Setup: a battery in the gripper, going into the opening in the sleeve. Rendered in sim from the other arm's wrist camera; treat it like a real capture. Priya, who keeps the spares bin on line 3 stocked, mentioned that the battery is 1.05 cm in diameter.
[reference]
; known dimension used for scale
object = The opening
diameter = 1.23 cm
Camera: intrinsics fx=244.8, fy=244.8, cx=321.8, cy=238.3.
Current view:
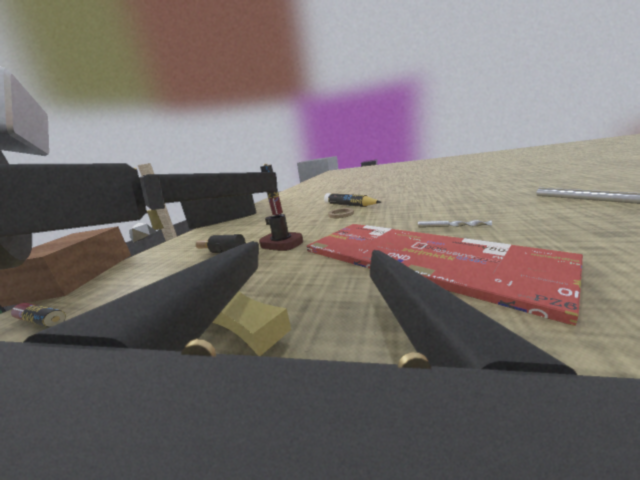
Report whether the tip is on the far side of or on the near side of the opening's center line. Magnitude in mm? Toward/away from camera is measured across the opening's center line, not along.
Can't tell exactly from this view: somewhere between 14.0 mm to the near side and 4.0 mm to the far side. I'd look again from closer, or from another side.

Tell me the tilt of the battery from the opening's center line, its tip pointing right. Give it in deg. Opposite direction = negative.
2

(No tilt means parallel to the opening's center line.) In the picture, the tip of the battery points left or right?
right
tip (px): (277, 213)
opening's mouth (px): (276, 216)
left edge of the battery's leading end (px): (272, 214)
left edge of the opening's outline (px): (270, 217)
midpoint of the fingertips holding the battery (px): (272, 181)
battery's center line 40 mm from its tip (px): (266, 169)
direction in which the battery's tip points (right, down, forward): [0.18, 0.92, 0.34]
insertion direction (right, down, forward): [0.14, 0.93, 0.33]
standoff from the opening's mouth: 2.3 mm
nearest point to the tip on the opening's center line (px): (276, 214)
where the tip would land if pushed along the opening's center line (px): (278, 216)
